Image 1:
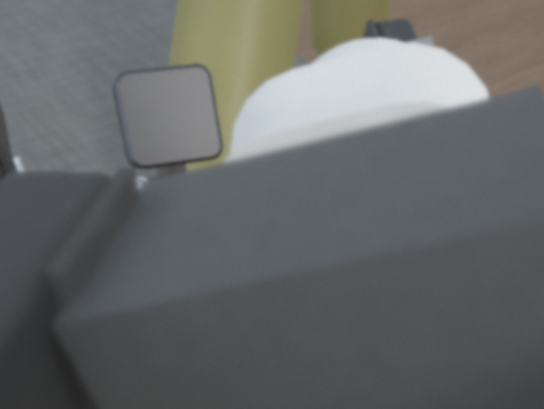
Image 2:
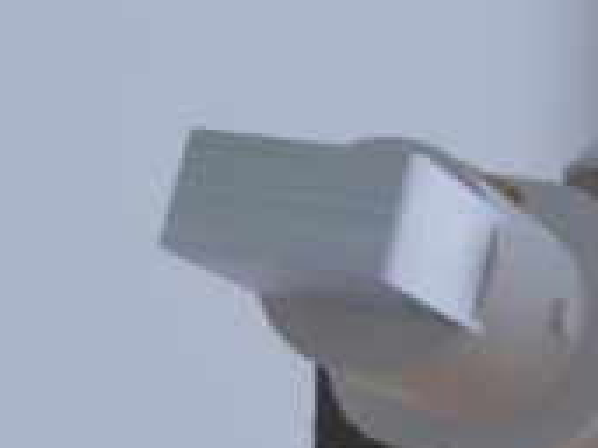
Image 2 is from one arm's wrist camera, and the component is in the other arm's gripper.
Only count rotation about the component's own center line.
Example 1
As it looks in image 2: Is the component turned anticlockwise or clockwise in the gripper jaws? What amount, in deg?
15° clockwise
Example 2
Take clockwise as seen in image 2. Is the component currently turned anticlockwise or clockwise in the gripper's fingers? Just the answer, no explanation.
clockwise
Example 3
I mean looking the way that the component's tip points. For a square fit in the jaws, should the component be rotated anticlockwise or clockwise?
clockwise
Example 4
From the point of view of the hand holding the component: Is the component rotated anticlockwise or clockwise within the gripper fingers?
anticlockwise
